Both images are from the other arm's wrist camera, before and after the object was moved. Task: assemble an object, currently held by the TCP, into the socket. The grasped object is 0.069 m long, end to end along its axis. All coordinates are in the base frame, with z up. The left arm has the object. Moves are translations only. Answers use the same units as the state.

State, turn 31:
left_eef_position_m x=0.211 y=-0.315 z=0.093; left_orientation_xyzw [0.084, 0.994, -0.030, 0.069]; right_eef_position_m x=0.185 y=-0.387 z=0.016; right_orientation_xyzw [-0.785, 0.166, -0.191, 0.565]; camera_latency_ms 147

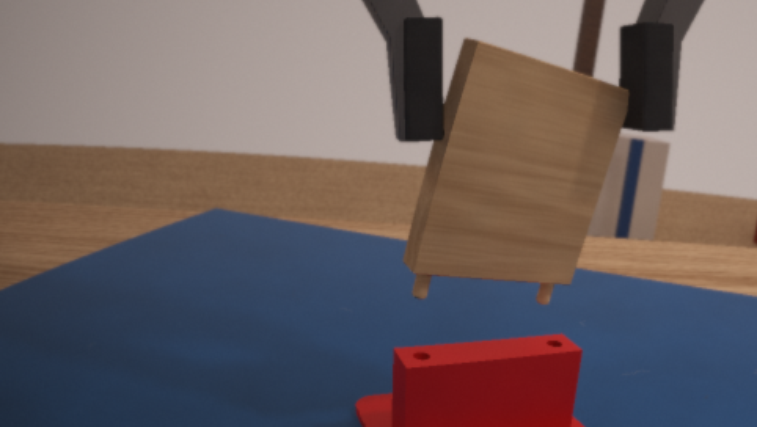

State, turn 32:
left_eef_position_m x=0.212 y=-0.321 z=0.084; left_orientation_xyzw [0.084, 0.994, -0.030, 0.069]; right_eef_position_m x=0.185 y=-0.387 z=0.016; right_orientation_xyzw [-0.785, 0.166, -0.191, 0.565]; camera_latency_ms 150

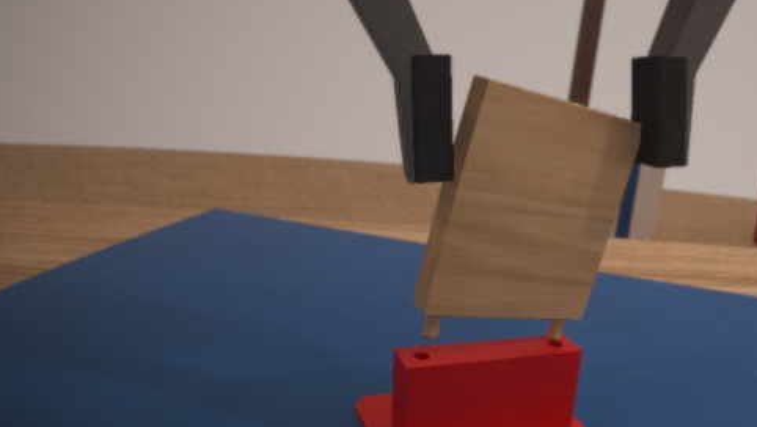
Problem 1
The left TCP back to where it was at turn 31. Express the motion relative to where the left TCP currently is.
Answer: x=-0.001 y=0.006 z=0.009
